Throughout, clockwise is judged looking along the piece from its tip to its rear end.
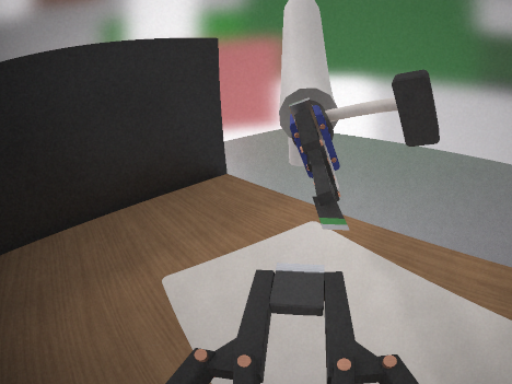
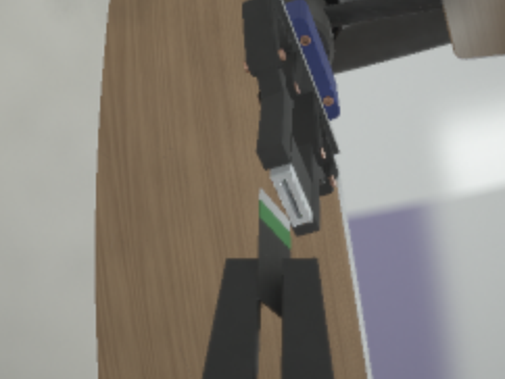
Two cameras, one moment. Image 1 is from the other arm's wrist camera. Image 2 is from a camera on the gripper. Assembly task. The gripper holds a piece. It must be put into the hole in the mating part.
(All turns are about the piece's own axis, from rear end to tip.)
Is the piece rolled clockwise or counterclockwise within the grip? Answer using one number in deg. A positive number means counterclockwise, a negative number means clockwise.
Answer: -29
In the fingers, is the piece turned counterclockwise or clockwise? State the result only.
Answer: clockwise
